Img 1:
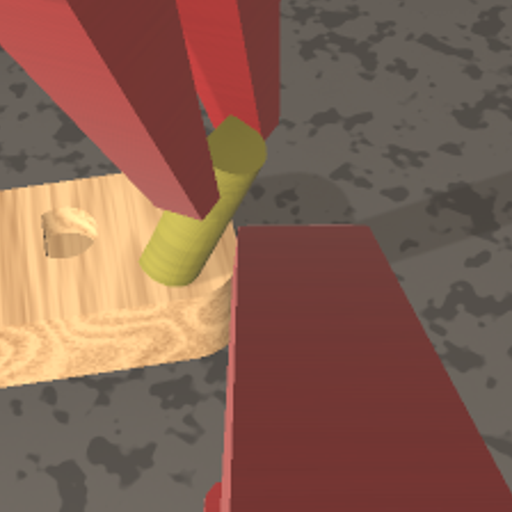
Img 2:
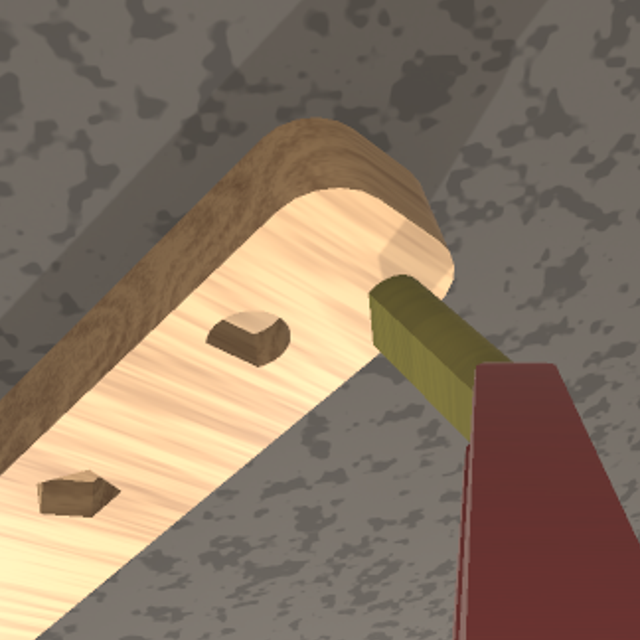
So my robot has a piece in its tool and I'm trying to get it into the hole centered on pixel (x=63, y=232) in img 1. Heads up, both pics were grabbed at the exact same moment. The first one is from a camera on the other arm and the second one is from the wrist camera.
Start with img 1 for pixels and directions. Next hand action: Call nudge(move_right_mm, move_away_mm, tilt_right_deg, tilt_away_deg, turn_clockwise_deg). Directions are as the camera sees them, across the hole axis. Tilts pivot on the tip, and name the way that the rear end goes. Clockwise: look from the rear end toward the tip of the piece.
nudge(-17.7, 10.9, -20, 8, -43)
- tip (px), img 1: (169, 257)
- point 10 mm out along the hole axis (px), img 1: (57, 194)
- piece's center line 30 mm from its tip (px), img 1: (227, 150)
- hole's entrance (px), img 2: (248, 341)
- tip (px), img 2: (390, 310)
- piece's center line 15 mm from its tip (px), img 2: (452, 368)
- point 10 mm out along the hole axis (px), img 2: (256, 394)
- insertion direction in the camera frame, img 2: [-0.24, -0.63, 0.74]
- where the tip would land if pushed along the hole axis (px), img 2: (386, 299)
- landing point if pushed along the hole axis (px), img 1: (170, 266)

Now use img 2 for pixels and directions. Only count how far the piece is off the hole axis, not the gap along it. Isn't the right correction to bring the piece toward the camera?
No

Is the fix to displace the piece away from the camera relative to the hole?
Yes
